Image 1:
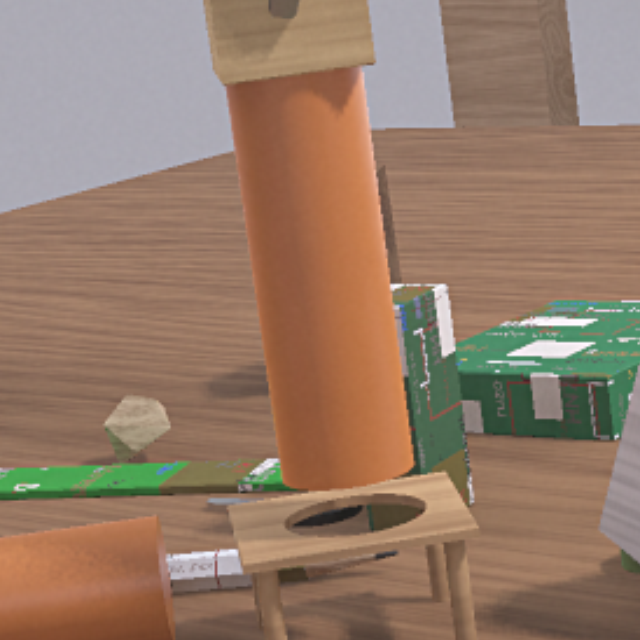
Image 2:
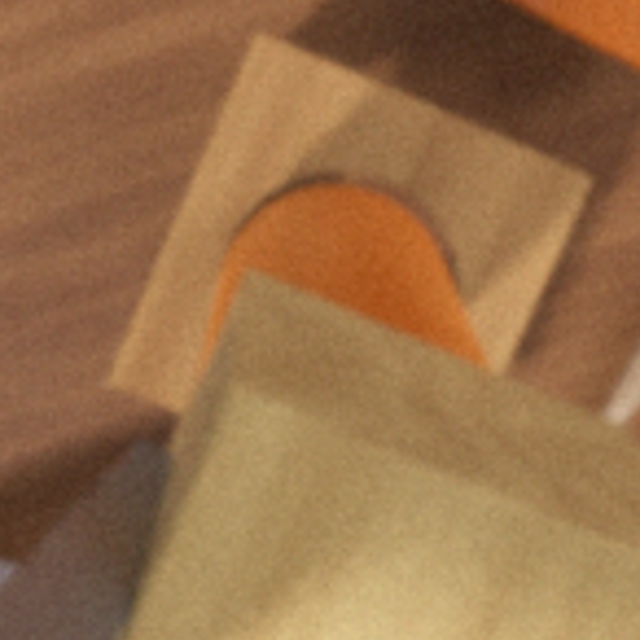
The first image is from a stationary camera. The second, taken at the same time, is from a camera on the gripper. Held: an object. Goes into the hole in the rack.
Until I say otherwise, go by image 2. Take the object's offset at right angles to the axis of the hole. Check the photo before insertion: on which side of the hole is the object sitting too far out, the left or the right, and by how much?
The left, 1.0 mm
